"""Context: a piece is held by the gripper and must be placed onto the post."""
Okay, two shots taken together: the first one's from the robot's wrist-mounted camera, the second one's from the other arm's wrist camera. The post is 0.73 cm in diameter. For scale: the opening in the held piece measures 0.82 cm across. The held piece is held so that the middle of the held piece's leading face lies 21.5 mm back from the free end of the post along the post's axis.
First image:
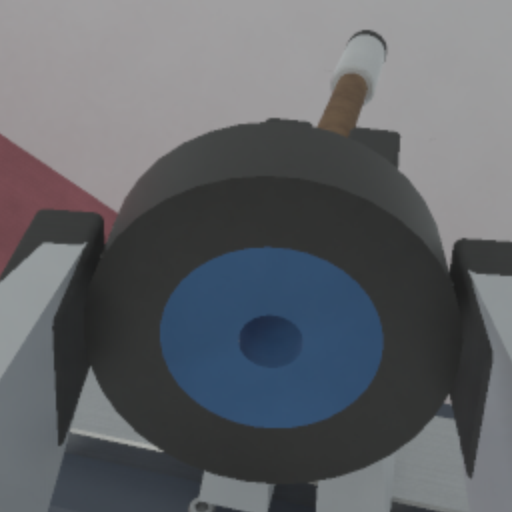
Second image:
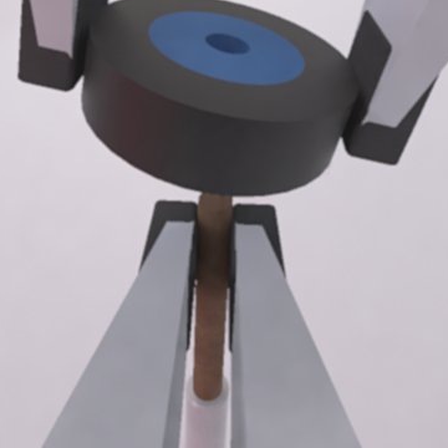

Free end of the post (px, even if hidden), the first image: [313, 187]
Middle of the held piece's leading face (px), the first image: [275, 268]
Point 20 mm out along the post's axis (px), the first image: [289, 248]
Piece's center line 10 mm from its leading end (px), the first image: [272, 318]
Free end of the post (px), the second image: [215, 199]
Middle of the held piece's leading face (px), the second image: [210, 110]
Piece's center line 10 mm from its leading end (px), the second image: [222, 64]
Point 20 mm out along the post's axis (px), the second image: [219, 112]
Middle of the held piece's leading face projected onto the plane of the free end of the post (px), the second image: [207, 206]
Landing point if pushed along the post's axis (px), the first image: [303, 200]

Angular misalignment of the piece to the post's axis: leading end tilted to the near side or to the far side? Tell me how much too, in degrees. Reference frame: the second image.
6° to the far side

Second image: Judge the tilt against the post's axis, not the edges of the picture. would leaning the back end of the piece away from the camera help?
yes

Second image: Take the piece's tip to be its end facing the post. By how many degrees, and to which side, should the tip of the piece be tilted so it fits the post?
10° to the right

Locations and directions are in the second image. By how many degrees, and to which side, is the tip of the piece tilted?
10° to the left

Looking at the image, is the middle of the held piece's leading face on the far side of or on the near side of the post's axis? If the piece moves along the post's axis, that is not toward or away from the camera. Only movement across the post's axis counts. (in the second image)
Near side

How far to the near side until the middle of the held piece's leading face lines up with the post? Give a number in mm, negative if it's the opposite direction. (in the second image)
-3
